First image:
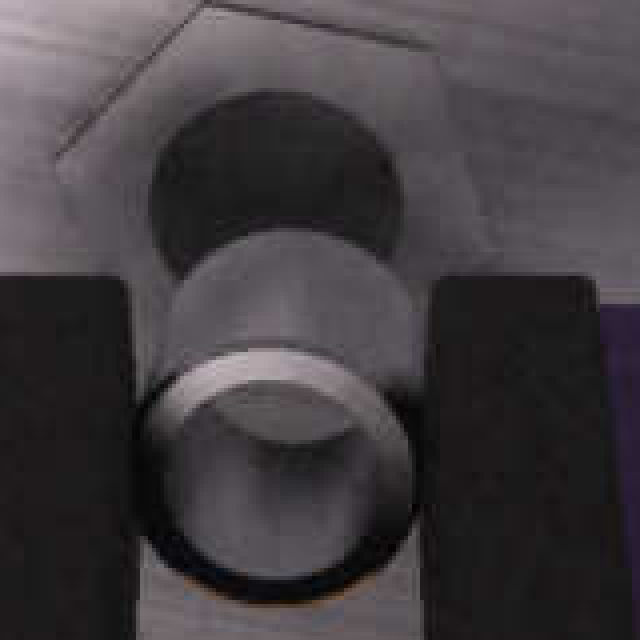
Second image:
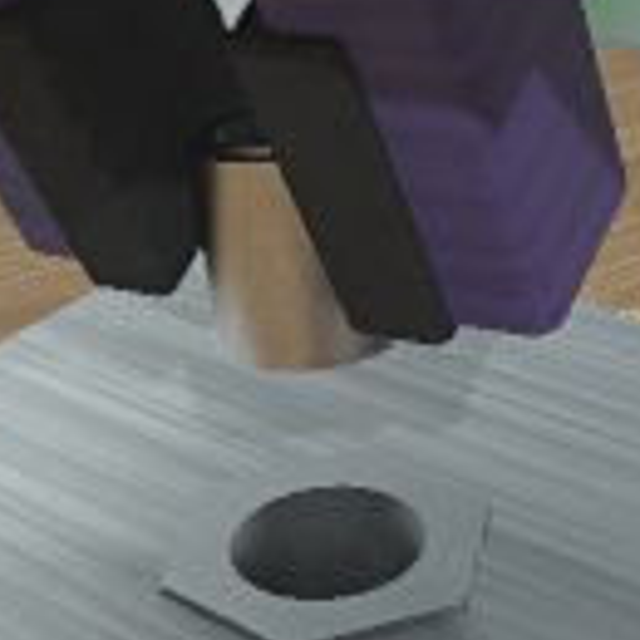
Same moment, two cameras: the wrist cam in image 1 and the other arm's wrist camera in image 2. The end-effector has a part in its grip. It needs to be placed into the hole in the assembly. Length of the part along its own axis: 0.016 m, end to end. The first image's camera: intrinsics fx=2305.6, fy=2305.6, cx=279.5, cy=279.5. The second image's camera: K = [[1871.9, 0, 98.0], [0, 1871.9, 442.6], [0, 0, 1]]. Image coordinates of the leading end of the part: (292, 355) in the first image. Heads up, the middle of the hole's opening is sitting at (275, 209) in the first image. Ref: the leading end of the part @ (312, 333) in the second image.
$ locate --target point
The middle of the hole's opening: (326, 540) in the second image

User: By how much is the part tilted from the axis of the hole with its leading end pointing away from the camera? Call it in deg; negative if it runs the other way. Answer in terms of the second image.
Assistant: -7

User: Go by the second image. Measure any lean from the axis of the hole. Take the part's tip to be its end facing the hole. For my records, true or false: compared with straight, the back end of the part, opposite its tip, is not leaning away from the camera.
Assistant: False
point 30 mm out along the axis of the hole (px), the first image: (274, 462)
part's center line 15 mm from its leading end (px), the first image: (273, 475)
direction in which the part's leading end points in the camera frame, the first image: [0.07, -0.34, 0.94]
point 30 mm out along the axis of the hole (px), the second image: (284, 190)
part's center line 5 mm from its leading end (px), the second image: (304, 269)
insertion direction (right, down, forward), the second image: [0.16, 0.84, 0.51]
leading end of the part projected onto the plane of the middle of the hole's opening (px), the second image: (337, 543)
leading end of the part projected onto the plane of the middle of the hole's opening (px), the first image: (291, 210)
